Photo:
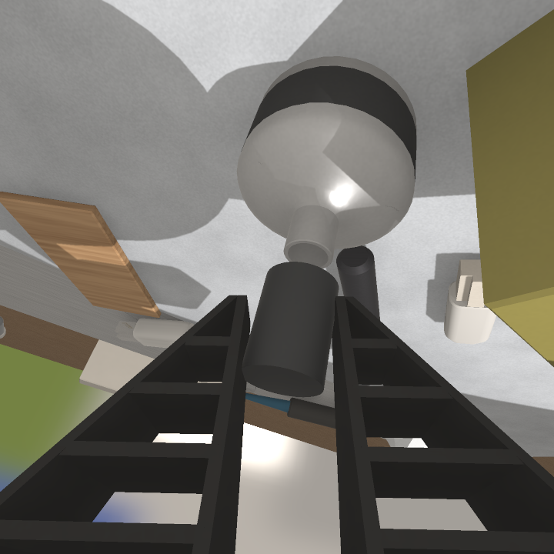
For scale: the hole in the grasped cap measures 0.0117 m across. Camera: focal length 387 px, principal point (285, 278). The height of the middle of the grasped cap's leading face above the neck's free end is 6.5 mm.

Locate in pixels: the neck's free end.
(307, 256)

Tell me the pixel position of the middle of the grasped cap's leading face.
(302, 282)

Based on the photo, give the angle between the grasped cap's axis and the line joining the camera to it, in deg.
58 degrees

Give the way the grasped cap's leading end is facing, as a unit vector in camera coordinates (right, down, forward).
[0.20, -0.82, 0.53]

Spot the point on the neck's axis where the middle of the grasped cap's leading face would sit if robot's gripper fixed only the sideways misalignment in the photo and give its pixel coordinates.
(302, 282)

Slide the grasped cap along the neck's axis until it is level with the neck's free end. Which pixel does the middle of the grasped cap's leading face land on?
(308, 256)
